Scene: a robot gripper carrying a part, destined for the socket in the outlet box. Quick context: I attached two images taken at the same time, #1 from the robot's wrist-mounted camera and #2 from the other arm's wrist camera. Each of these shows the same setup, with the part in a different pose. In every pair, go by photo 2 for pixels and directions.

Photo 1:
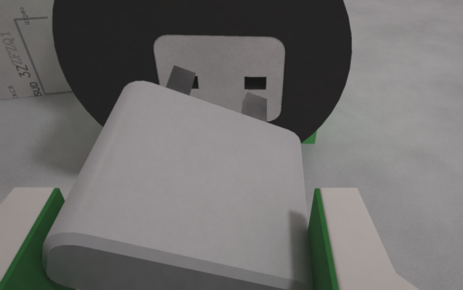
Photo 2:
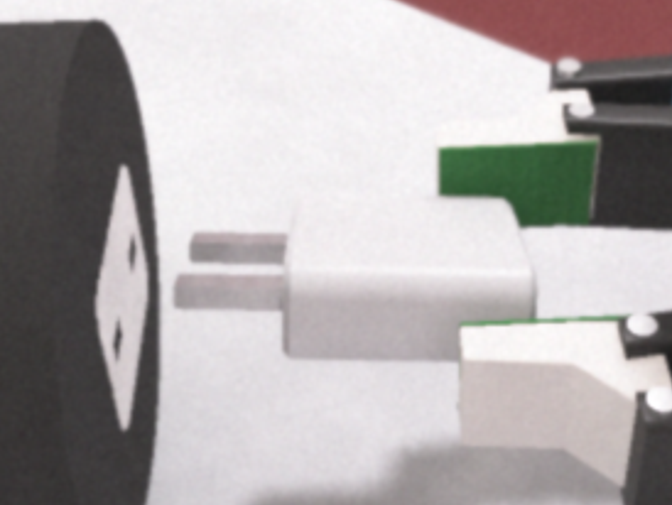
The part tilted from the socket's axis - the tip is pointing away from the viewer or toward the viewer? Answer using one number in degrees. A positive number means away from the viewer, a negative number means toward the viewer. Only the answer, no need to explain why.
-1

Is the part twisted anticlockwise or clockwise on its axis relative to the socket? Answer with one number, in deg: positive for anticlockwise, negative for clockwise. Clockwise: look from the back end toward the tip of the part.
-22

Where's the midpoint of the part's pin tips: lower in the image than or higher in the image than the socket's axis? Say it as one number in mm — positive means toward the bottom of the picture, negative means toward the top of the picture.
-4.2

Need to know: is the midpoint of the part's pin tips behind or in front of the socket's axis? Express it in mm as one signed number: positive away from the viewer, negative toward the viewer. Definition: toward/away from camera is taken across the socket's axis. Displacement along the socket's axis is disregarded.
-3.0
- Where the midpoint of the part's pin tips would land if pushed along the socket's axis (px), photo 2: (121, 270)

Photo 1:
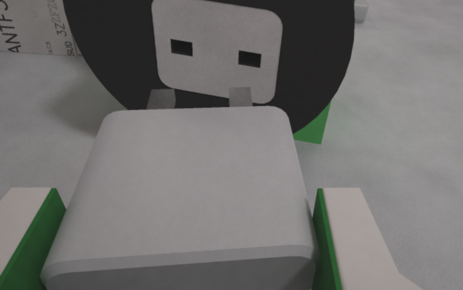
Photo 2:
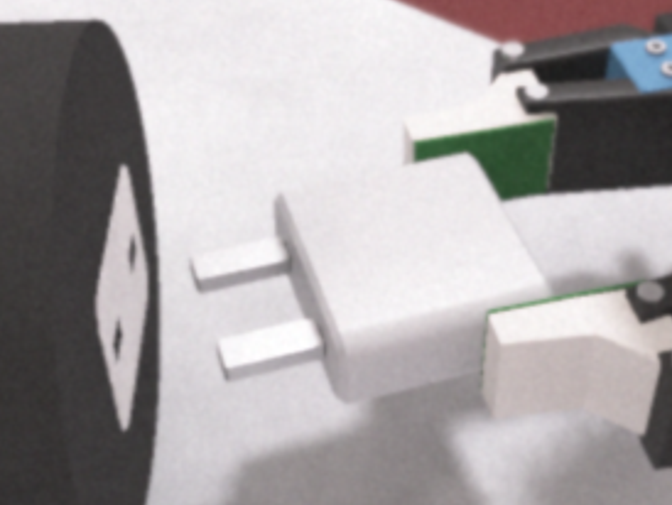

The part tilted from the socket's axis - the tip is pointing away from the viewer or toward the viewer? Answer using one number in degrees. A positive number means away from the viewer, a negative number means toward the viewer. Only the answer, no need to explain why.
-13

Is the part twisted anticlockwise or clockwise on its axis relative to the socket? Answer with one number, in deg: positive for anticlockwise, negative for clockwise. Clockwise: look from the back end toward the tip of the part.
3

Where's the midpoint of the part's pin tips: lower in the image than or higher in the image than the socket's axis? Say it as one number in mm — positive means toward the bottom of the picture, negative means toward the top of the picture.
4.6

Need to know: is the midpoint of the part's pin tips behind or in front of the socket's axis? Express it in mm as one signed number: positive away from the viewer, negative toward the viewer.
4.6
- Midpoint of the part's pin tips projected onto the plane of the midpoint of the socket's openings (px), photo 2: (130, 321)

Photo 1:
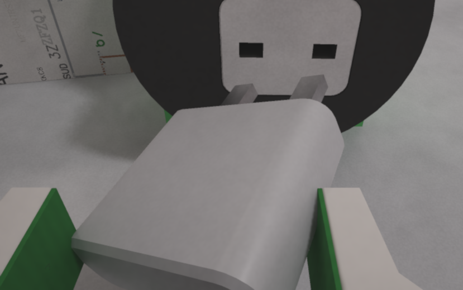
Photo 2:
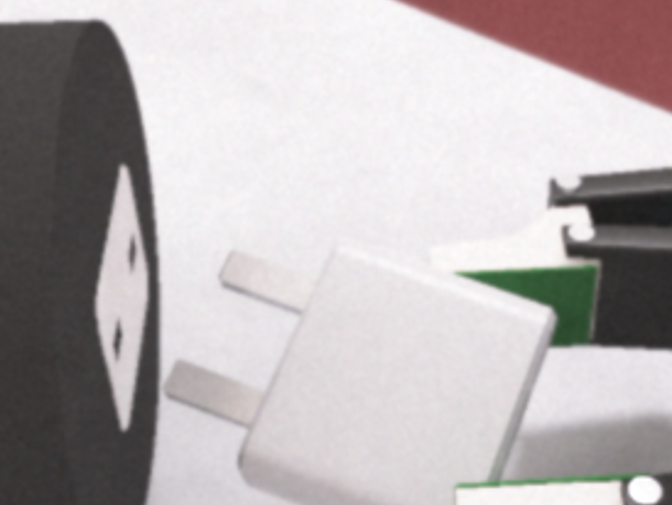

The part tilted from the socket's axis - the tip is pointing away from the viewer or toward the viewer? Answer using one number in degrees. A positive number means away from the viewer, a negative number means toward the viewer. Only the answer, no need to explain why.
12

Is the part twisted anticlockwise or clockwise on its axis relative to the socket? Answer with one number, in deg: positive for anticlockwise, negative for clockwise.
25

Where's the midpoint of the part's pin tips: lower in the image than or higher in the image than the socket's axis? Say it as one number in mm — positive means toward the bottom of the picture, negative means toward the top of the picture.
5.2

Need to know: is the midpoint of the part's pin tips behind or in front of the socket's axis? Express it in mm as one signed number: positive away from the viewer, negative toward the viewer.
0.7
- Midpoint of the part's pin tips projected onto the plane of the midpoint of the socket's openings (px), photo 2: (127, 324)

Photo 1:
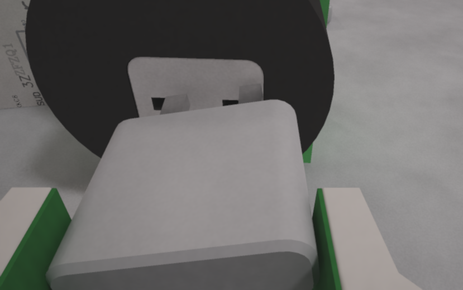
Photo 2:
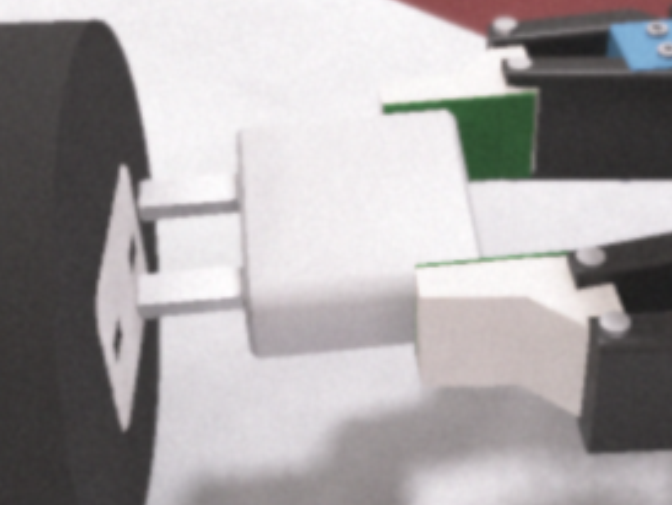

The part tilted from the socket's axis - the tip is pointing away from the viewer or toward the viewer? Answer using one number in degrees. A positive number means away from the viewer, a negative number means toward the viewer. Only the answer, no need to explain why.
-3

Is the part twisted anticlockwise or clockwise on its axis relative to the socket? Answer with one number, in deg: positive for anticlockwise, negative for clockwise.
9

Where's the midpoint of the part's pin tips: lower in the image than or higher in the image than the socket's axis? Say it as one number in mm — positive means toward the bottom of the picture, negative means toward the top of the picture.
-8.1

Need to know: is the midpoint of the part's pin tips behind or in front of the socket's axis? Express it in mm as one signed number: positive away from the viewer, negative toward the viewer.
0.4
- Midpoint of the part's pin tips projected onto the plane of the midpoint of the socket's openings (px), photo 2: (124, 248)

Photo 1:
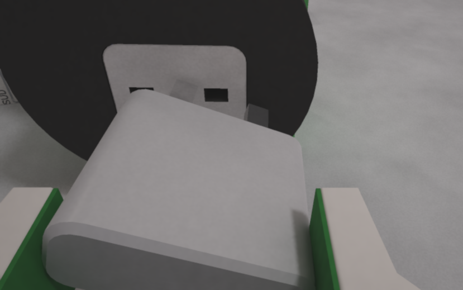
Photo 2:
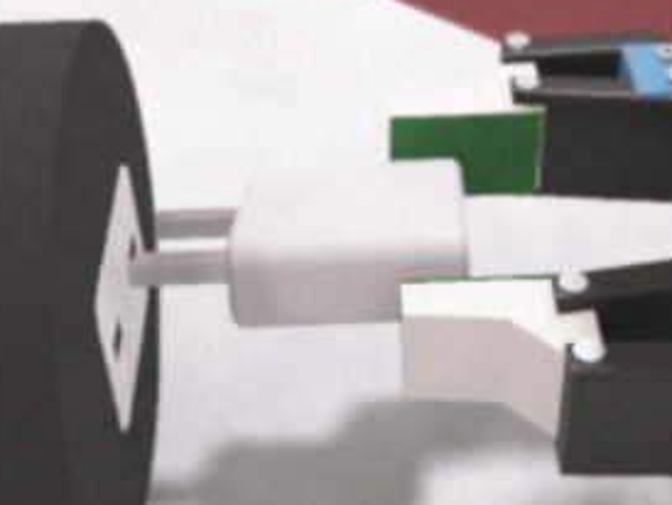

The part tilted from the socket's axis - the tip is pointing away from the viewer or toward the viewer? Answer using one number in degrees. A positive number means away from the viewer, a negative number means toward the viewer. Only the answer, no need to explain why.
3

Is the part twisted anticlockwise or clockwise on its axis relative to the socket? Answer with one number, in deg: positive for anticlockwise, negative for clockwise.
-20

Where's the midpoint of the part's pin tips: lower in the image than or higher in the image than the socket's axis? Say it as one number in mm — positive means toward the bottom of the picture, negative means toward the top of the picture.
-8.5

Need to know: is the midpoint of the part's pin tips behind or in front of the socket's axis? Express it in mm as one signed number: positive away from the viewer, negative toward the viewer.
9.7
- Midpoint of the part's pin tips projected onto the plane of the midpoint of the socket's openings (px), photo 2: (133, 247)
